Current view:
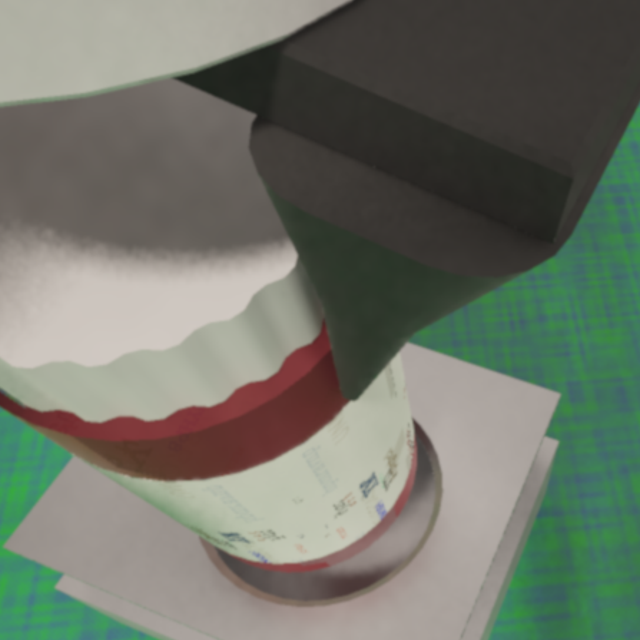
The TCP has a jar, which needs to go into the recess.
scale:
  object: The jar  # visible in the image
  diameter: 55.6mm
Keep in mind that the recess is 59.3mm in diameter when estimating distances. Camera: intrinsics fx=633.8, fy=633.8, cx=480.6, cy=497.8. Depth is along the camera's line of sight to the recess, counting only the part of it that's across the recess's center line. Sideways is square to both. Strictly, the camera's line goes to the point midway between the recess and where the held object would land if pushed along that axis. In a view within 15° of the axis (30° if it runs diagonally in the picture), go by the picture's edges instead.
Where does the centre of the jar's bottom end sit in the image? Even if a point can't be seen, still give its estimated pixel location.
(303, 462)
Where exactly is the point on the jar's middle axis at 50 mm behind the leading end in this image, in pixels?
(233, 355)
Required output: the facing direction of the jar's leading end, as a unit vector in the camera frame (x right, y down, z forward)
[-0.03, 0.31, 0.95]
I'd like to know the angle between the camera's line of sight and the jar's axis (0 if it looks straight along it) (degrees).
25°
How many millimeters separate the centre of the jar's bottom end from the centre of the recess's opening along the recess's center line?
10.0 mm
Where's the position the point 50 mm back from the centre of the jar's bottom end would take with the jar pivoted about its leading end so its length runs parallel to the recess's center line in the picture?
(238, 323)
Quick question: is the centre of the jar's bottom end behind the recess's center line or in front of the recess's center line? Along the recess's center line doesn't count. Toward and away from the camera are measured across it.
Behind
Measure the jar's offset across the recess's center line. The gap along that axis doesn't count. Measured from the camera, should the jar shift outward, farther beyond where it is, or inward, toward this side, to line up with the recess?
Inward
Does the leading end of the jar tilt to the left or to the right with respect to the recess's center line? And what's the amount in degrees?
Right, 3°
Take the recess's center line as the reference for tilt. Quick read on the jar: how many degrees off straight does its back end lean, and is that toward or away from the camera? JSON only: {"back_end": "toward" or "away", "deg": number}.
{"back_end": "toward", "deg": 7}
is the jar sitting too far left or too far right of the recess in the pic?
too far left
